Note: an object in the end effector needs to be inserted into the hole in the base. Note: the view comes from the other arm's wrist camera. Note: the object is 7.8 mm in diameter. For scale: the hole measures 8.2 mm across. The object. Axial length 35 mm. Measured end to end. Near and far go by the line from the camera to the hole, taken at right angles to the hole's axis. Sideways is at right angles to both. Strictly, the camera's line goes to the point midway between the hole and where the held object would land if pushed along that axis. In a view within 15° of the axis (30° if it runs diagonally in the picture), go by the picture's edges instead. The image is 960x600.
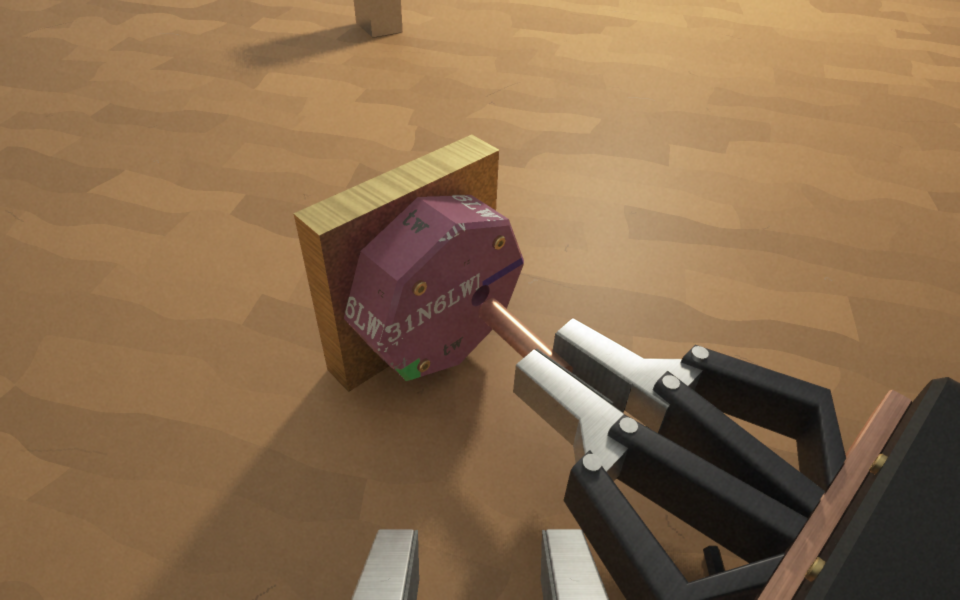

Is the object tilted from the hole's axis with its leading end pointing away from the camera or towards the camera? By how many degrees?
Away, 4°
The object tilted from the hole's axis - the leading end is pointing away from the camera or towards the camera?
Away
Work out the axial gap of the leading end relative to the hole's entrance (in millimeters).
6.8 mm
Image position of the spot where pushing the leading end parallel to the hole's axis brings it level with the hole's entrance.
(473, 297)
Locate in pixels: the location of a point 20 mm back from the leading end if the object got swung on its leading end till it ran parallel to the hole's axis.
(532, 342)
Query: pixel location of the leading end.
(487, 308)
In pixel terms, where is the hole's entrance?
(480, 295)
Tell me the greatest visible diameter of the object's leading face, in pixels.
24 px
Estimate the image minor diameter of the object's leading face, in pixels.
13 px
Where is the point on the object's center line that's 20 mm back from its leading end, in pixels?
(528, 345)
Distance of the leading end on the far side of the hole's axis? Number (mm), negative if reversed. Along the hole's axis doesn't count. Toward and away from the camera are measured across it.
-2.8
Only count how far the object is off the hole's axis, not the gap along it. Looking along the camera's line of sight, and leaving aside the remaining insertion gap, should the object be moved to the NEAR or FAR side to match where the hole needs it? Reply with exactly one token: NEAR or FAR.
FAR
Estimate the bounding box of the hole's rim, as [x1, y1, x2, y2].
[471, 285, 489, 306]
